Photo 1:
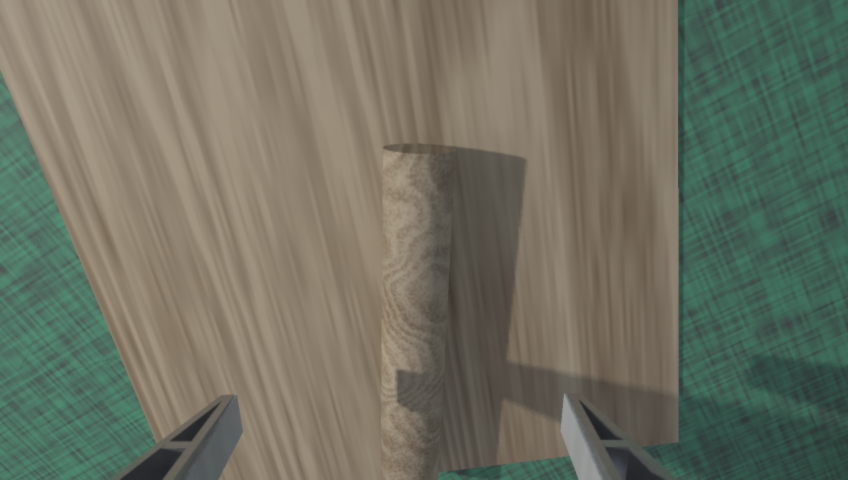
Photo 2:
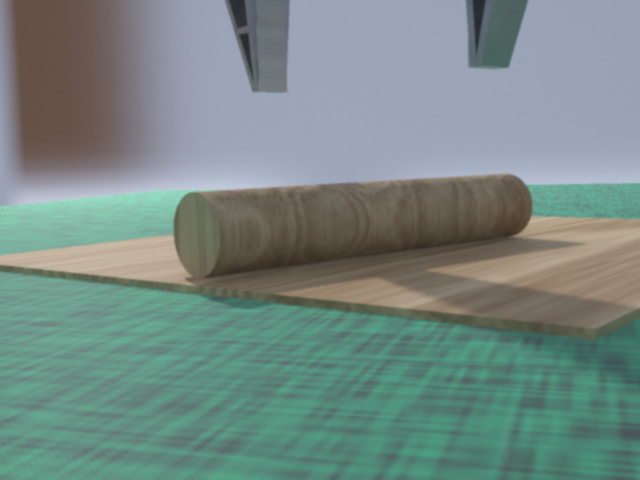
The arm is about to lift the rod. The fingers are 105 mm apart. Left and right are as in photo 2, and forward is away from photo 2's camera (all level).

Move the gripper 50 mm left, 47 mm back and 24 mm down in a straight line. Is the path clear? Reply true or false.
true
